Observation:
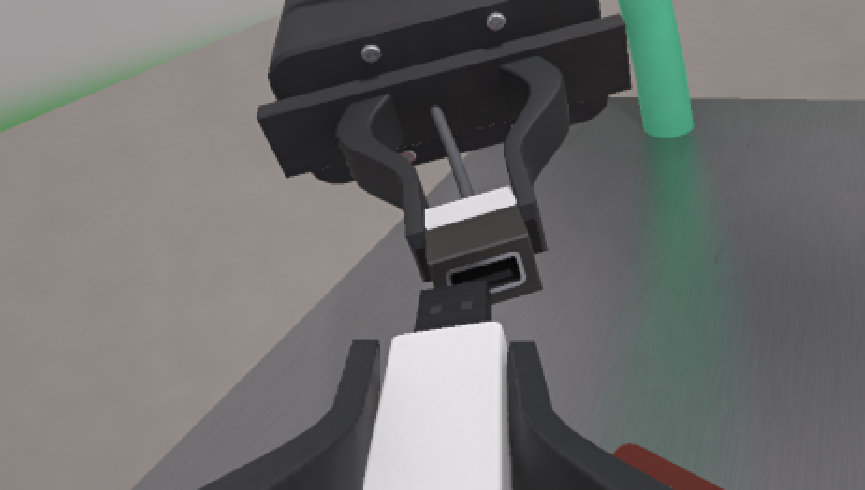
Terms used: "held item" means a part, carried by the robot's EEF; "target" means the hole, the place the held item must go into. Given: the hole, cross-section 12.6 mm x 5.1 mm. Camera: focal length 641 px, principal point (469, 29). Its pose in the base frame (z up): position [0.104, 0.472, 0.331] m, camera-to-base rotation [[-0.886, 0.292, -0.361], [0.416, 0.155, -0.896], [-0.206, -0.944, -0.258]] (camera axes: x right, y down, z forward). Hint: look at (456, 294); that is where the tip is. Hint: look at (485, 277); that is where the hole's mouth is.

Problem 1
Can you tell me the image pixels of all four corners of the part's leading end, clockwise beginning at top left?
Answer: (420, 289), (486, 279), (492, 299), (426, 309)
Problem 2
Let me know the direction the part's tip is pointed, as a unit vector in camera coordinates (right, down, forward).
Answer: [0.05, -0.31, 0.95]
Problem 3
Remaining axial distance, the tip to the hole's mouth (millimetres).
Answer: 4 mm
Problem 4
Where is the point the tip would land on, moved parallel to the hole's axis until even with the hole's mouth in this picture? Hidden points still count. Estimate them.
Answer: (454, 282)
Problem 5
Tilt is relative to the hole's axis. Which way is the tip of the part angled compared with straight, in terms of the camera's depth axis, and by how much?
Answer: Toward the camera, 8°
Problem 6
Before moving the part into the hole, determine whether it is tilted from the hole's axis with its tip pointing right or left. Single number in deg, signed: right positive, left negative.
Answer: 9
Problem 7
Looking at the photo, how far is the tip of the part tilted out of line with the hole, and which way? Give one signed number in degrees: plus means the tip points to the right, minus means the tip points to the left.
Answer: 9°
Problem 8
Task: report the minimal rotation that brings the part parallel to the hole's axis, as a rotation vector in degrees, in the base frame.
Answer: [7, -3, 9]
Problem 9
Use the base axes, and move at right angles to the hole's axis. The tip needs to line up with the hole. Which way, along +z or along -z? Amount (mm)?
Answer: 1 mm -z
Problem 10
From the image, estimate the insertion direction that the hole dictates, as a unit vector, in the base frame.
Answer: [-0.32, -0.94, -0.09]
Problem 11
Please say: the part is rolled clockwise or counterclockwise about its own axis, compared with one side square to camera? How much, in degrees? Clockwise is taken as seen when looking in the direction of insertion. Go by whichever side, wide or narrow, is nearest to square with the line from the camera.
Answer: 17° counterclockwise
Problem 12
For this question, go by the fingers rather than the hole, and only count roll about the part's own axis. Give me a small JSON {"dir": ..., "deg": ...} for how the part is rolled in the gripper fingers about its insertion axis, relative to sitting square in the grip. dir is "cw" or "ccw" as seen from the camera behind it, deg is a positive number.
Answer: {"dir": "ccw", "deg": 14}
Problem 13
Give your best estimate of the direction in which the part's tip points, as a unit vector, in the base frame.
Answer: [-0.47, -0.88, 0.04]
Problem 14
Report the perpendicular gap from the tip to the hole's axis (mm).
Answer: 6
